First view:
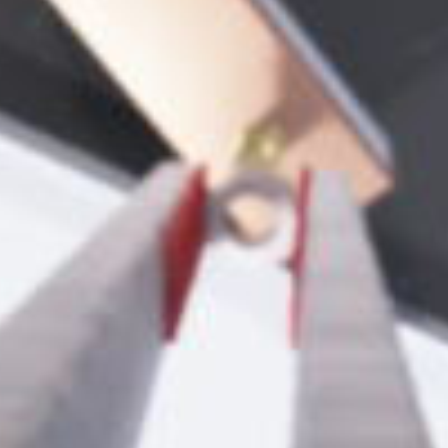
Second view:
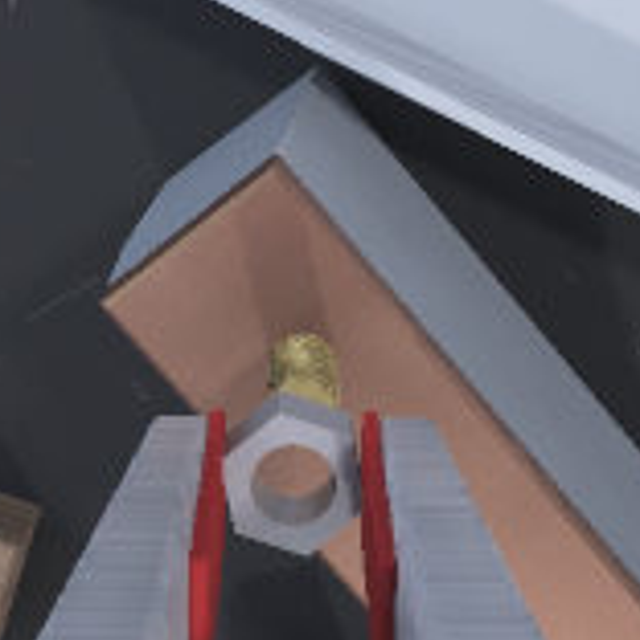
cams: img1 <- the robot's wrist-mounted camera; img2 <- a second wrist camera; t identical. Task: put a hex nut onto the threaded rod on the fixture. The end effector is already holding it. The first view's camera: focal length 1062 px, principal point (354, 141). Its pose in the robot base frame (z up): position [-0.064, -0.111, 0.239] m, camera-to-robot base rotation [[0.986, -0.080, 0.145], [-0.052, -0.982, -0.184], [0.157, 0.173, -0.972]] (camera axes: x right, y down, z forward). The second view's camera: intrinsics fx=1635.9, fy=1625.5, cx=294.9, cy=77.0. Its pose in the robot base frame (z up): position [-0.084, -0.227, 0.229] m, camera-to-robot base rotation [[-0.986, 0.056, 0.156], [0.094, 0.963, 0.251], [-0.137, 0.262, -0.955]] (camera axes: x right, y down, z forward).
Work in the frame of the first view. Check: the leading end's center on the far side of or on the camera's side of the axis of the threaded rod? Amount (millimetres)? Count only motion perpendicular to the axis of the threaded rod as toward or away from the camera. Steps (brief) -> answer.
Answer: The first view: leading end at (254, 208), threaded rod at (254, 171)
The second view: leading end at (293, 457), threaded rod at (303, 414)
Let g be the gap along the axis, d the offset away from the first view's camera, and s the offset to the right in the first view
s ≈ 1.2 mm
In the first view it looks 5.4 mm out along the axis: 0.31 g + 0.95 d - 0.01 s = 5.4
In the second view it looks 4.2 mm out along the axis: 0.35 g - 0.92 d - 0.19 s = 4.2
Solving: g = 14.9 mm, d = 0.8 mm
Final answer: 0.8 mm to the far side
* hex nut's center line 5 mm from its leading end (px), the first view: (251, 220)
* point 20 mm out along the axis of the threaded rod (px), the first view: (244, 214)
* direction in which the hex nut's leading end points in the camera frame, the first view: [-0.02, -0.28, 0.96]
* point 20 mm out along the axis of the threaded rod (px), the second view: (304, 488)
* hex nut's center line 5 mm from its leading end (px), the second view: (293, 477)
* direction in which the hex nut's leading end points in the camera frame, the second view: [0.00, -0.16, 0.99]
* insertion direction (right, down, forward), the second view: [0.00, -0.16, 0.99]
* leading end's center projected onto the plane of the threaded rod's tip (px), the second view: (293, 405)
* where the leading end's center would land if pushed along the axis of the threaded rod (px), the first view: (260, 178)
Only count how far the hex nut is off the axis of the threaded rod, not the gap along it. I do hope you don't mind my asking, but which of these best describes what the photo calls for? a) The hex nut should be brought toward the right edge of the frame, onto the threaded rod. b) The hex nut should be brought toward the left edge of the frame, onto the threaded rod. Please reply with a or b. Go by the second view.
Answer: a
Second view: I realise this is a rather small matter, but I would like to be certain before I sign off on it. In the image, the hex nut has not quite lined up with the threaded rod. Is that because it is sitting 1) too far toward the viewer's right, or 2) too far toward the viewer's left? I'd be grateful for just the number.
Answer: 2
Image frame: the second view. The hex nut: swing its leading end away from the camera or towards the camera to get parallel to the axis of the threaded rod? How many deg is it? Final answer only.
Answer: 0°
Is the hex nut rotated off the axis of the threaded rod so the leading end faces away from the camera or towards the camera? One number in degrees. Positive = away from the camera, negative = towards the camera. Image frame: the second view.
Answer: 0
